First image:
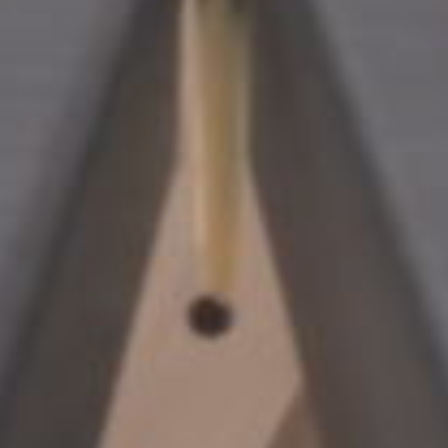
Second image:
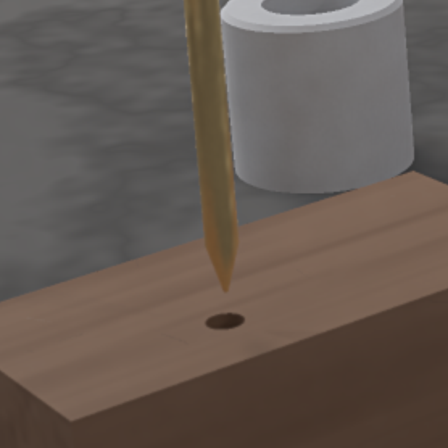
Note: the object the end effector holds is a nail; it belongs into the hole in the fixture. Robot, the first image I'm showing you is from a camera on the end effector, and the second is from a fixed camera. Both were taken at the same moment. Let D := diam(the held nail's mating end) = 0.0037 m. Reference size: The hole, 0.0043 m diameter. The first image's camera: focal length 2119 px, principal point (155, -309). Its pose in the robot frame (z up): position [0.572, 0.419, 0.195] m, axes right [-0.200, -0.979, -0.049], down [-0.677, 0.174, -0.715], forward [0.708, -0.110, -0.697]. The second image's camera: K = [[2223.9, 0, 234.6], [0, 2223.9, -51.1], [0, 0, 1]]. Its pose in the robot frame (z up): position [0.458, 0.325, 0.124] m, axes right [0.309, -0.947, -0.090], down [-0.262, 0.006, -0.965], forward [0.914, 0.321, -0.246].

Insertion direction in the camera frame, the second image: [0.09, 0.97, 0.25]
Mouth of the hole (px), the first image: (210, 315)
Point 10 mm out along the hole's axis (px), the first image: (206, 254)
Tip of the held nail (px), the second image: (225, 291)
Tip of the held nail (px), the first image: (222, 301)
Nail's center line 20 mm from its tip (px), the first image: (220, 172)

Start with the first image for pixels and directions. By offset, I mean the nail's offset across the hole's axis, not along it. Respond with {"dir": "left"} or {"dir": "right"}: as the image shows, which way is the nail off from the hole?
{"dir": "right"}

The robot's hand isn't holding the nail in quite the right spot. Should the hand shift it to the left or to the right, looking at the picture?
It should shift it to the left.
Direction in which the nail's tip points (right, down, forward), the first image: [0.03, 0.71, 0.71]
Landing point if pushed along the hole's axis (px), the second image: (229, 326)
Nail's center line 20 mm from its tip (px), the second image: (210, 113)

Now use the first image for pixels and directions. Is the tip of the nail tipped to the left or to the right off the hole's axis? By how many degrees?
Left, 1°
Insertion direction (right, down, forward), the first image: [0.05, 0.72, 0.70]
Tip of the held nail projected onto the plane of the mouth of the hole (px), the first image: (223, 326)

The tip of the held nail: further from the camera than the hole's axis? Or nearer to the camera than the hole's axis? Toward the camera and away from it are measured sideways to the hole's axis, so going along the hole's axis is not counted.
Nearer
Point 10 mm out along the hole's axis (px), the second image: (216, 234)
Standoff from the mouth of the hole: 4.1 mm
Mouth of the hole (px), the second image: (225, 321)
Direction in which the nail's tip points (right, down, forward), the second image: [0.08, 0.96, 0.26]
